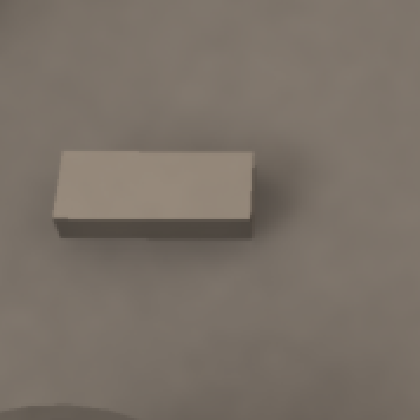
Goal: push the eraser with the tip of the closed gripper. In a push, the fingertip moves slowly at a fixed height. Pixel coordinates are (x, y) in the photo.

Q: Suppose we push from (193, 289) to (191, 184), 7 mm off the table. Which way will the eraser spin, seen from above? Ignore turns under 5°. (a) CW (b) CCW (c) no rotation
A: b
